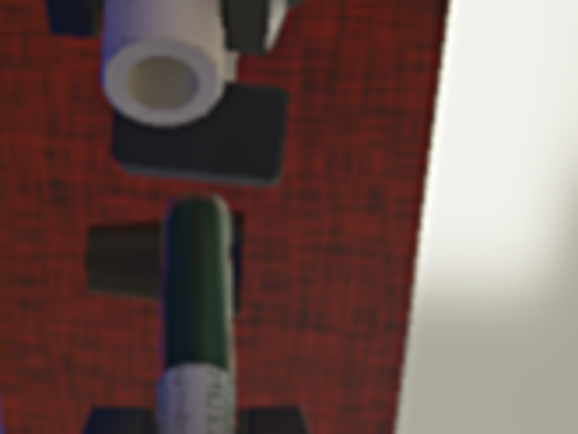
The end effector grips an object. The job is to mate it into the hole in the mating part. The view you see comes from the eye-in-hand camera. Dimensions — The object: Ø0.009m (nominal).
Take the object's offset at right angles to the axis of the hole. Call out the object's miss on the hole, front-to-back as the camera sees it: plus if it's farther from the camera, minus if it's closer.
+1.7 mm
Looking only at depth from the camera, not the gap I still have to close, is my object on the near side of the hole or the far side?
It's on the far side.
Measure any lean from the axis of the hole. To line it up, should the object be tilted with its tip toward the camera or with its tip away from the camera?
Tilt it 7° with its tip toward the camera.
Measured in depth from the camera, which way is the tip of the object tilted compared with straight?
Away from the camera
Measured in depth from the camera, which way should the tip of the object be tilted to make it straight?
Toward the camera
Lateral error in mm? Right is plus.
4.7 mm
